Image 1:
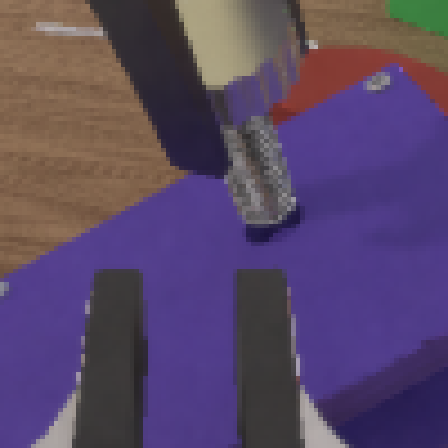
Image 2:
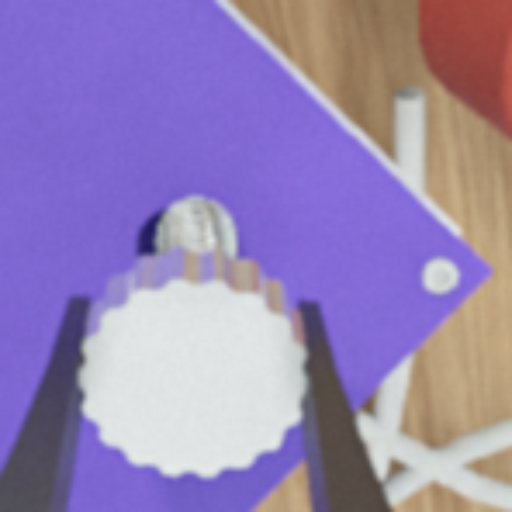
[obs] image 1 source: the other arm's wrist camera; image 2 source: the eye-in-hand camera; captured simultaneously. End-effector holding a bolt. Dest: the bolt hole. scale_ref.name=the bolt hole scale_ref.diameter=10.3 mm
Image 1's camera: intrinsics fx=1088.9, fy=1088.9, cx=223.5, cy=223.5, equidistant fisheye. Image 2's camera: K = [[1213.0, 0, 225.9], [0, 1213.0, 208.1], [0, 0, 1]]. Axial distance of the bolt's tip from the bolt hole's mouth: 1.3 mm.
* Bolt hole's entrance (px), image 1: (273, 222)
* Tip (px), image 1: (266, 204)
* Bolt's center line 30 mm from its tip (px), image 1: (220, 67)
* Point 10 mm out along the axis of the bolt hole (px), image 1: (248, 177)
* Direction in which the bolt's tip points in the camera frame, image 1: [0.25, 0.65, 0.71]
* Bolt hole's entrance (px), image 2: (175, 246)
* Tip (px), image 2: (196, 230)
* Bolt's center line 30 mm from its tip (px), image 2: (194, 351)
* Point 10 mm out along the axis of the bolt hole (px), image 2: (177, 264)
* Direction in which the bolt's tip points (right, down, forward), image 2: [-0.01, -0.42, 0.91]
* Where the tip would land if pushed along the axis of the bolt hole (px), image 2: (196, 228)
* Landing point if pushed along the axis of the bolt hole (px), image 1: (270, 210)
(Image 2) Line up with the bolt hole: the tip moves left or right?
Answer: Left
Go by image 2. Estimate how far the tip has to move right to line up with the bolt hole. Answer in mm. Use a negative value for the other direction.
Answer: -2.8
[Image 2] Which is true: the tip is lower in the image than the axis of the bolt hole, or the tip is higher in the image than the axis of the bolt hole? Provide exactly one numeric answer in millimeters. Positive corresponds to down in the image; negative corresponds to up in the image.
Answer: -2.3
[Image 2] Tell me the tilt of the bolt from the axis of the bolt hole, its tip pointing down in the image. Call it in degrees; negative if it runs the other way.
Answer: -13
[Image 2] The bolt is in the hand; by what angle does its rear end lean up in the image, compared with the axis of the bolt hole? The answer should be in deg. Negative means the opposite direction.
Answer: -13
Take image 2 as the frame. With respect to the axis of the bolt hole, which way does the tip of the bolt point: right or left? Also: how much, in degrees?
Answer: Right, 3 degrees
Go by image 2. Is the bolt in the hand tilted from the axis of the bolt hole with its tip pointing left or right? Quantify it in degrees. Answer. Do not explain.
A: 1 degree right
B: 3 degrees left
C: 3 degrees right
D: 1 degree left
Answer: C
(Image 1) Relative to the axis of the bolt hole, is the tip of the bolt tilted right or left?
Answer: Left
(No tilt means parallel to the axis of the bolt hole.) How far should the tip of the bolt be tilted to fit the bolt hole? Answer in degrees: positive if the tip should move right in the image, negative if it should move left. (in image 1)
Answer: +7°
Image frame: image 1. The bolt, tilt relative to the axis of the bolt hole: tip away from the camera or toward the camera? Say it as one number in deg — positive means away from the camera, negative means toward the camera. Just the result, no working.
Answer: +12
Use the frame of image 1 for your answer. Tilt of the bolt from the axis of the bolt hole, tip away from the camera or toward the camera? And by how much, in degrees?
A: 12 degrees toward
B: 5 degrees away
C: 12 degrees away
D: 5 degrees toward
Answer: C
